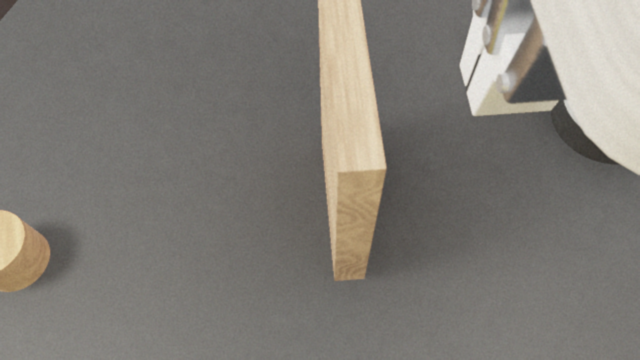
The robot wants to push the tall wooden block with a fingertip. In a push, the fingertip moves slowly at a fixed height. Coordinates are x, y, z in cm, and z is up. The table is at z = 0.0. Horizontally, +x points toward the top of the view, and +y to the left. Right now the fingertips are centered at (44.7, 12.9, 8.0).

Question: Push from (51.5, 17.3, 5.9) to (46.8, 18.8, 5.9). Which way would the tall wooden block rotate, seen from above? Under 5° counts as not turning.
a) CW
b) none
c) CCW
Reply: c
